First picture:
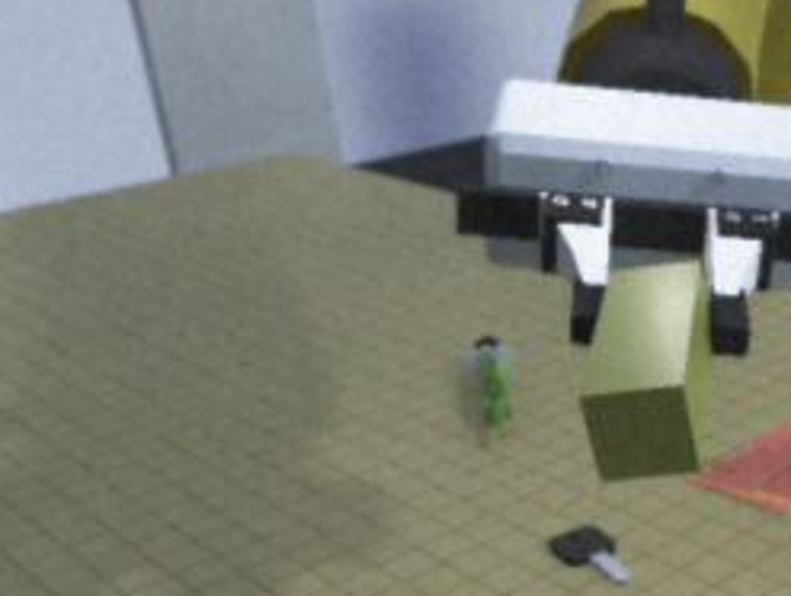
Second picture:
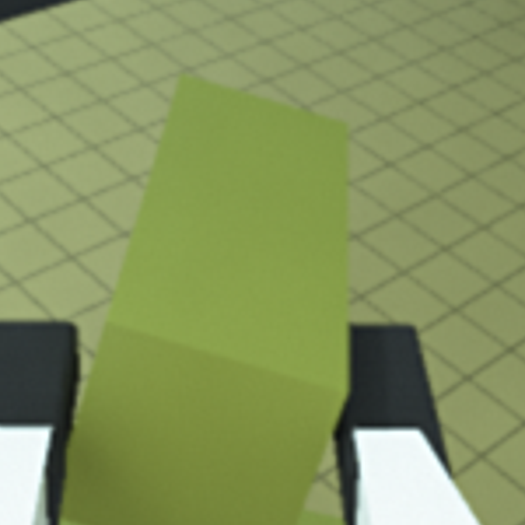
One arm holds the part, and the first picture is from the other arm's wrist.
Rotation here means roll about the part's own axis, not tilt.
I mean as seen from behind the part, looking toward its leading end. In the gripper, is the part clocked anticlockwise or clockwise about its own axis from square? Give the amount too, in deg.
Clockwise, 15 degrees
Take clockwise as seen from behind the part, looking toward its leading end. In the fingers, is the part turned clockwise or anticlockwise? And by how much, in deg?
Clockwise, 15 degrees
